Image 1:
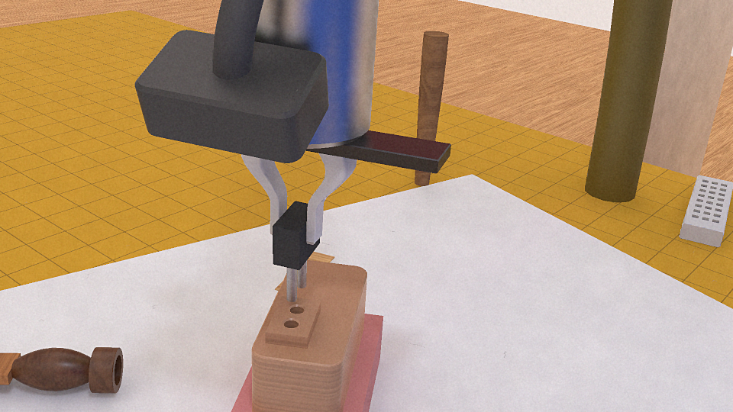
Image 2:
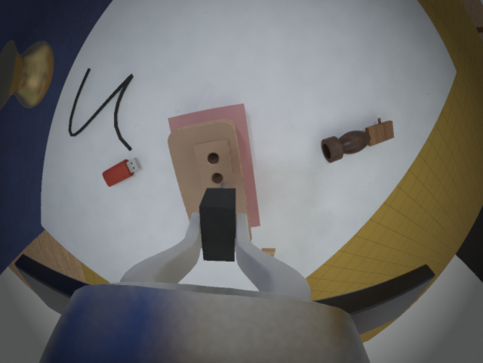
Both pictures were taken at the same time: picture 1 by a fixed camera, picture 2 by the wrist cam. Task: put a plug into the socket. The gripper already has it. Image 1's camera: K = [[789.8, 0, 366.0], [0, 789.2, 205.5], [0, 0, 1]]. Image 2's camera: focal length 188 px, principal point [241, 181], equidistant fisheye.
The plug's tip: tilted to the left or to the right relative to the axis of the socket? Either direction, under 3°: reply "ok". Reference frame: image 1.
ok
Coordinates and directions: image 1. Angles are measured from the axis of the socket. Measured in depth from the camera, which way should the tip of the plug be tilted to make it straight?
Toward the camera
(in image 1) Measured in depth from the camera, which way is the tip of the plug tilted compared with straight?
Away from the camera
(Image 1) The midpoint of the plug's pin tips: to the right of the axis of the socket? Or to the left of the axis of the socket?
Right
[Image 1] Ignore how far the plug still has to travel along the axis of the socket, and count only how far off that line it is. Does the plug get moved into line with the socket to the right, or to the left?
left
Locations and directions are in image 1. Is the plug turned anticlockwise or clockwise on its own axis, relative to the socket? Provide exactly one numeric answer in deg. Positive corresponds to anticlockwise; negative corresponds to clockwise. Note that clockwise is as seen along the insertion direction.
-10
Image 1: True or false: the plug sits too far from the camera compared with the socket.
True
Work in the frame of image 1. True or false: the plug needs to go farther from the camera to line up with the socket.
False
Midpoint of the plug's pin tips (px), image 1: [296, 292]
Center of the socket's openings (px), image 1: [294, 315]
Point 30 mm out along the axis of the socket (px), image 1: [295, 259]
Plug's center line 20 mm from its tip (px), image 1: [296, 257]
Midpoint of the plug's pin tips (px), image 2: [223, 195]
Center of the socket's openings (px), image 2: [215, 169]
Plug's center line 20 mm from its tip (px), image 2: [221, 211]
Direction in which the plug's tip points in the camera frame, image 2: [-0.03, -0.30, 0.95]
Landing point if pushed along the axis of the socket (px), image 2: [224, 193]
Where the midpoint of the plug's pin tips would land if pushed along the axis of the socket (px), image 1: [296, 297]
